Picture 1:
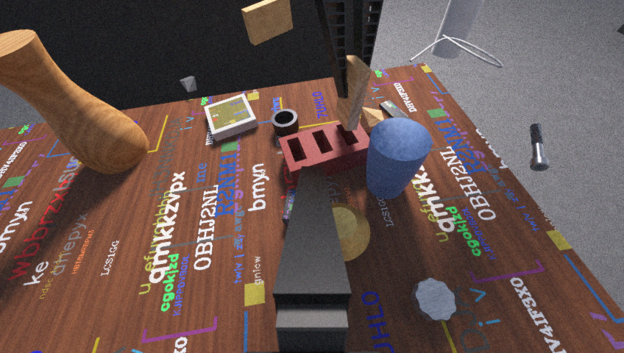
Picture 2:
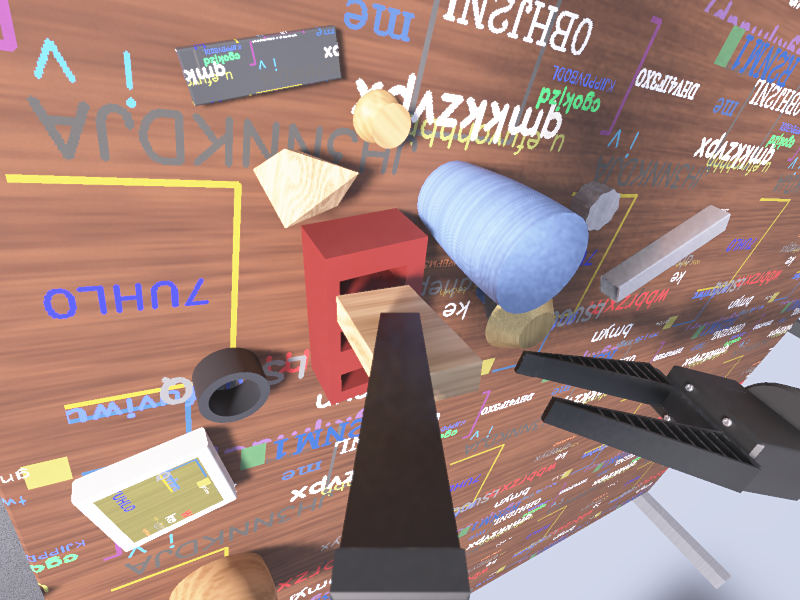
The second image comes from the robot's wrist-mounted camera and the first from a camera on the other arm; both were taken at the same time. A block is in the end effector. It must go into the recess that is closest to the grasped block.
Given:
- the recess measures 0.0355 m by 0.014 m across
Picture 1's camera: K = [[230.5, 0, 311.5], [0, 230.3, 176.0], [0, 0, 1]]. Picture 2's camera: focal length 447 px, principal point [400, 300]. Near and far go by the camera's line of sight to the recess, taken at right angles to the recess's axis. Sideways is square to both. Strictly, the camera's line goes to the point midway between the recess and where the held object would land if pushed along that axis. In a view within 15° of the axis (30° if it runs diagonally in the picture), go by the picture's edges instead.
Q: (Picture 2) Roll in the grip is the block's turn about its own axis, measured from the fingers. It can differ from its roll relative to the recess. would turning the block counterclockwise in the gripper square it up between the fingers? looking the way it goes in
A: yes
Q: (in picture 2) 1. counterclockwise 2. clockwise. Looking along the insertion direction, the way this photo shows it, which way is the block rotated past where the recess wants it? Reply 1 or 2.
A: 2
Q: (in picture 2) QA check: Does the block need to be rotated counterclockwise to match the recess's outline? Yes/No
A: Yes
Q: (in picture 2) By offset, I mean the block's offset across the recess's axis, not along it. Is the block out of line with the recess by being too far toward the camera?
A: Yes
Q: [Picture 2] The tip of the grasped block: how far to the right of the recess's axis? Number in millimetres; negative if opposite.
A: -5.4
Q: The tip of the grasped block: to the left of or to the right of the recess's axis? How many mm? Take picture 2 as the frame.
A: 5.4 mm left
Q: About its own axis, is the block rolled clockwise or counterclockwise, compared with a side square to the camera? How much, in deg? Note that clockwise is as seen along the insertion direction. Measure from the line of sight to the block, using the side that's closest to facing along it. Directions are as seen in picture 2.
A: 33° clockwise
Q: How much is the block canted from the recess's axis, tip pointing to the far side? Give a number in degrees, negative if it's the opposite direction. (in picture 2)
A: 13
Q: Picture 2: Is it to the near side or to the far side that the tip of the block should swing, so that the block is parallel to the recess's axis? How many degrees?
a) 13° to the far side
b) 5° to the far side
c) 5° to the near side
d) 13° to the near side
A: d
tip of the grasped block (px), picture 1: [345, 122]
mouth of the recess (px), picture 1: [347, 133]
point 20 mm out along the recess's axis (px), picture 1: [348, 120]
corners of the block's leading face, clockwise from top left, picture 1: [335, 114], [344, 114], [355, 130], [346, 131]
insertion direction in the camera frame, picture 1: [0.07, 0.56, 0.83]
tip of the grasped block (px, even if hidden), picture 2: [373, 302]
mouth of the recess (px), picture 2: [374, 284]
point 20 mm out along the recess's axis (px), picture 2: [393, 308]
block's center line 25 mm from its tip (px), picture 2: [393, 328]
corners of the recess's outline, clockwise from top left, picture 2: [339, 281], [407, 264], [405, 287], [339, 305]
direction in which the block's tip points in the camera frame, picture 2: [-0.38, -0.43, 0.82]
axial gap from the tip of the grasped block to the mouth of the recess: 12.2 mm
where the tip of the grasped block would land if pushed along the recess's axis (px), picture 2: [362, 287]
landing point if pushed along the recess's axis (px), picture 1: [344, 130]
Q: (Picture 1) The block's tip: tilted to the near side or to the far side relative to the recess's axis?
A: near side
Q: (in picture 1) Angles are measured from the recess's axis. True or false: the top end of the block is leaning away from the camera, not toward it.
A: True
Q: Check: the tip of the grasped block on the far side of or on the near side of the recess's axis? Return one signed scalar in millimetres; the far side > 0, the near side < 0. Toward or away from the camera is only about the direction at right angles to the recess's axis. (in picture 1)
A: 5.8
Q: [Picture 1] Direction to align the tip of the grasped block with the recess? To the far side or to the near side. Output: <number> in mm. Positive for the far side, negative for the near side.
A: -5.8
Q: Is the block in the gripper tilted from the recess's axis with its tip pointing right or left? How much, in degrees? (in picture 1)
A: 7° left
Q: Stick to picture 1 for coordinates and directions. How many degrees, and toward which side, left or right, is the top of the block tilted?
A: 7 degrees, right
